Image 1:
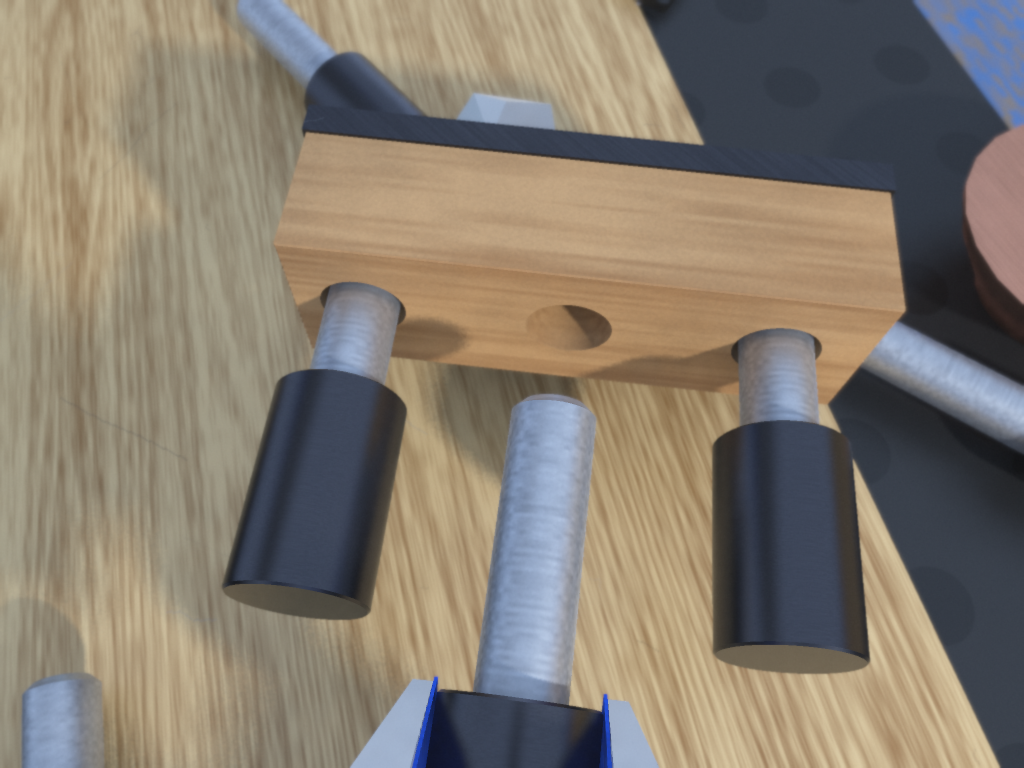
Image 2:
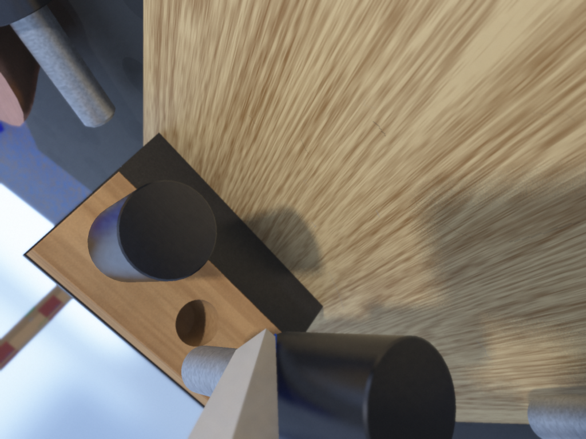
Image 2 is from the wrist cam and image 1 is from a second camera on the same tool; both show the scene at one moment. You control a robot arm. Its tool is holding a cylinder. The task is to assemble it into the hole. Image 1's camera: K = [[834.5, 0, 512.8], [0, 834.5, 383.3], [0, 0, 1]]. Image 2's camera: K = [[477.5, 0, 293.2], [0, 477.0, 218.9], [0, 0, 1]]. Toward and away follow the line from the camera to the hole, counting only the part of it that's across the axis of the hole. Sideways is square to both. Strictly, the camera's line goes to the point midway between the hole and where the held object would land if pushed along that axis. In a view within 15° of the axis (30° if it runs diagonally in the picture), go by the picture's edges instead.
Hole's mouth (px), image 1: (568, 328)
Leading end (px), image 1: (555, 406)
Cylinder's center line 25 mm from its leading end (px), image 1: (539, 536)
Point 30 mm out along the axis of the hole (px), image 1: (557, 453)
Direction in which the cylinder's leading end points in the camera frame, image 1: [0.13, -0.92, 0.38]
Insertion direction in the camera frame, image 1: [0.11, -0.88, 0.46]
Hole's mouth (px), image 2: (197, 322)
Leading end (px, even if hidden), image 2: (200, 368)
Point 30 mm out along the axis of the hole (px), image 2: (228, 328)
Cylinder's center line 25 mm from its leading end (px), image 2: (235, 375)
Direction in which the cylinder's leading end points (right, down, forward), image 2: [-0.60, 0.16, 0.78]
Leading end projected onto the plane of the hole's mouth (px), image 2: (174, 358)
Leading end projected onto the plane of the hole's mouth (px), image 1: (566, 285)

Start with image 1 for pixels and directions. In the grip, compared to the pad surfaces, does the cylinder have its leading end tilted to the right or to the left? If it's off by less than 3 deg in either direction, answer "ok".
ok

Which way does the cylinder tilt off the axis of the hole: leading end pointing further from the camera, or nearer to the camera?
Nearer

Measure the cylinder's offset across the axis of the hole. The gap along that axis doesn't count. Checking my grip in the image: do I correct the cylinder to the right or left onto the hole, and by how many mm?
Right, 1.3 mm

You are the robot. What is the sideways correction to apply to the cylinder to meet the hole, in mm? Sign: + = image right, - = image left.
+1.3 mm

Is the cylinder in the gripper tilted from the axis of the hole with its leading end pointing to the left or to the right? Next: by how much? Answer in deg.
1.3 deg right

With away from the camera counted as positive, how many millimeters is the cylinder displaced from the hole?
-16.6 mm

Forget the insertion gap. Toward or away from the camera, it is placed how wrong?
Too much toward the camera
